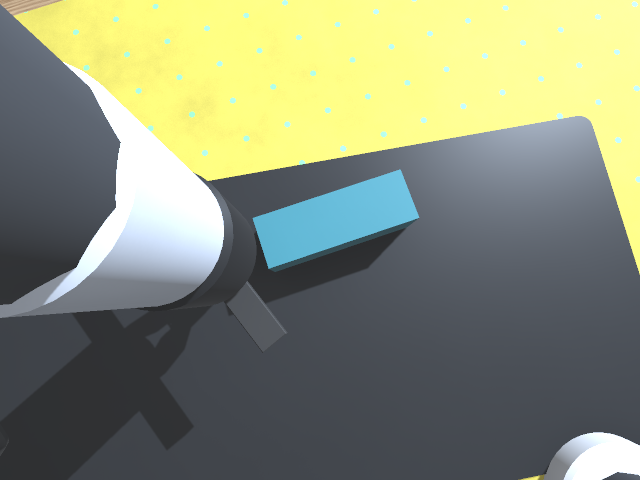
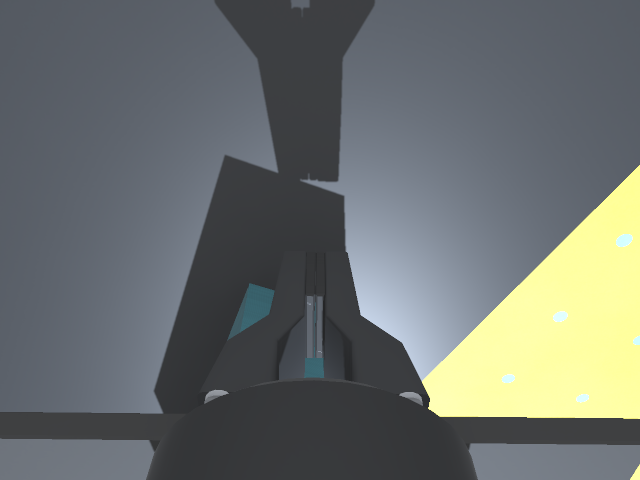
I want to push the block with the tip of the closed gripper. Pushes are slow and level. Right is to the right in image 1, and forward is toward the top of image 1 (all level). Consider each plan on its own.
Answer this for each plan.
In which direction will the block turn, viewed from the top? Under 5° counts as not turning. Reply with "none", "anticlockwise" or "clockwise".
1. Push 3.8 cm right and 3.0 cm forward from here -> clockwise
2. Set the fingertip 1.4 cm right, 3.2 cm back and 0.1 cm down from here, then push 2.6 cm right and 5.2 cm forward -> clockwise
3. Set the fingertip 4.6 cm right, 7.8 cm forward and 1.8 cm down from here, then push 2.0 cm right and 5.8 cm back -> anticlockwise
